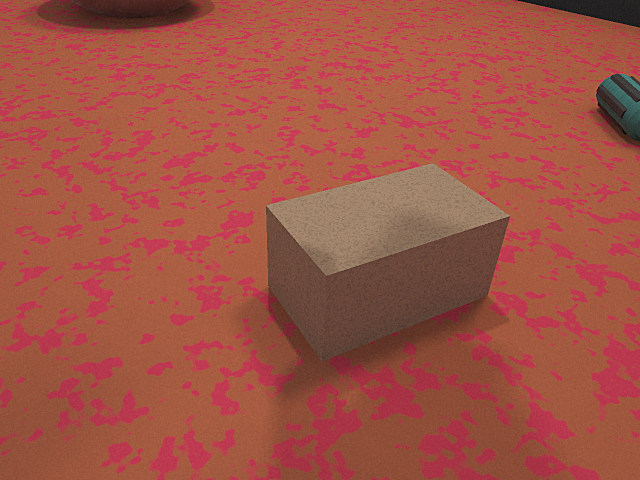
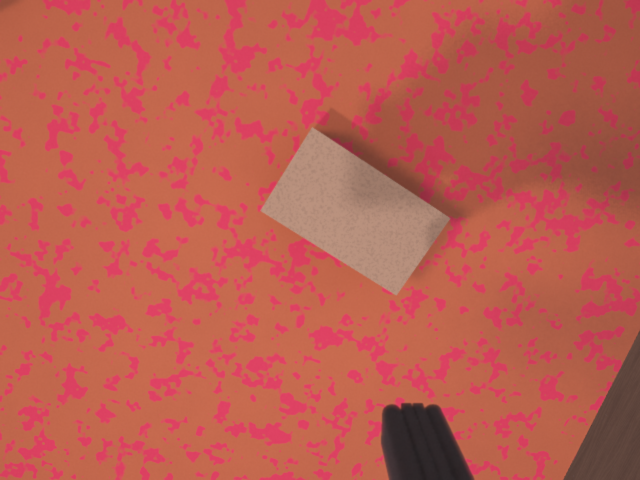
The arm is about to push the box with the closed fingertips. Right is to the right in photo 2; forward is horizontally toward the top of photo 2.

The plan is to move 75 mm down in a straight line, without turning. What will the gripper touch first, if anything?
Nothing
